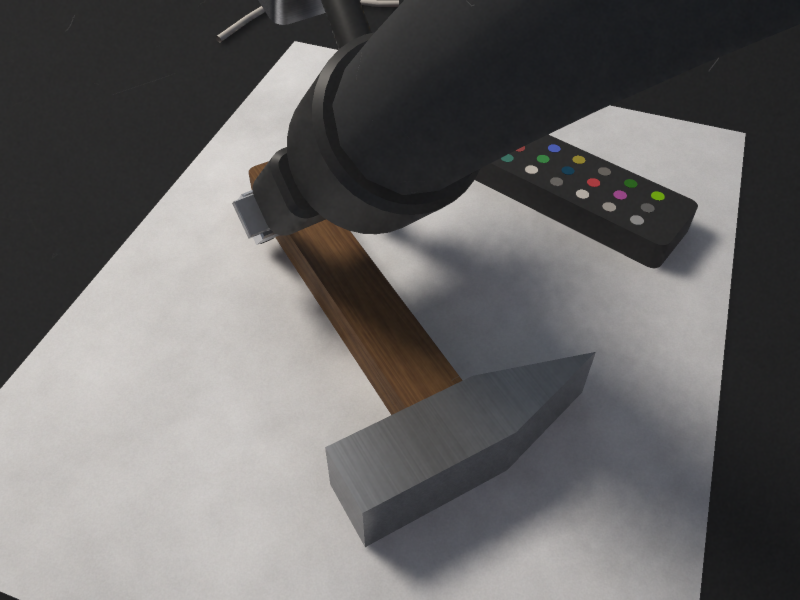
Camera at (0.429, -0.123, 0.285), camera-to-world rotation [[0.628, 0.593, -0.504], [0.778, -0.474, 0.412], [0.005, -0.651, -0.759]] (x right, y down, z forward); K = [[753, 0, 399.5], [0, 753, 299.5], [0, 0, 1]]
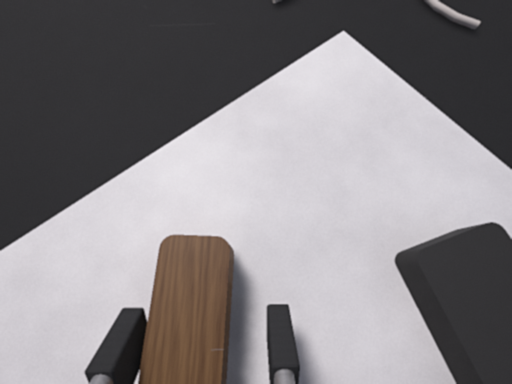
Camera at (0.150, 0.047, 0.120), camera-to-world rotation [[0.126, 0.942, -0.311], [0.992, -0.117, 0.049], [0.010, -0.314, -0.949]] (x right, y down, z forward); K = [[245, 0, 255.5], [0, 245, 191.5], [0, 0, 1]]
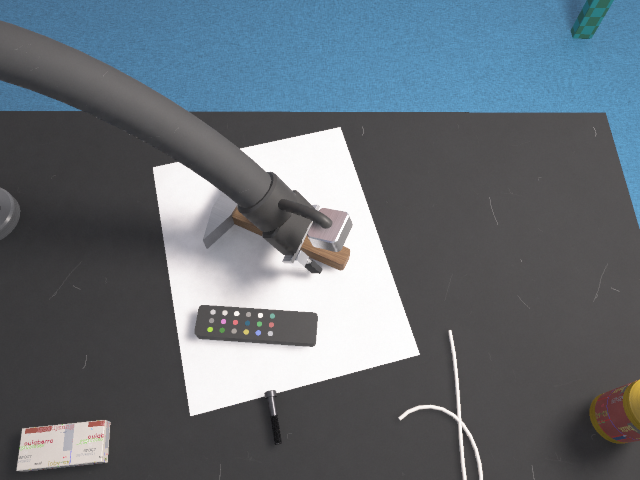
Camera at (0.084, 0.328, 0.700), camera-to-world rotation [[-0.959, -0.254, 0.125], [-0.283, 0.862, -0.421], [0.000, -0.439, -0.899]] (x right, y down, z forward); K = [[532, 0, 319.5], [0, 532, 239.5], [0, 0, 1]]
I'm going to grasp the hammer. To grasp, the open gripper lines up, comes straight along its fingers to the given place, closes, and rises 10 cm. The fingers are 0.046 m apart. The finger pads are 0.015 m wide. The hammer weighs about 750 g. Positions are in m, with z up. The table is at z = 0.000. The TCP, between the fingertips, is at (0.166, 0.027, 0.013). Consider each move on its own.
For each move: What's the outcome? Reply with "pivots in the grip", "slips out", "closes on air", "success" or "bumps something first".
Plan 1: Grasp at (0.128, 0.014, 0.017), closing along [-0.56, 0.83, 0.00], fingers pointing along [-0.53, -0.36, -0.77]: slips out
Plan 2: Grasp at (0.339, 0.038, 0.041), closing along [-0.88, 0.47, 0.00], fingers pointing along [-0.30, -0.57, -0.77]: closes on air
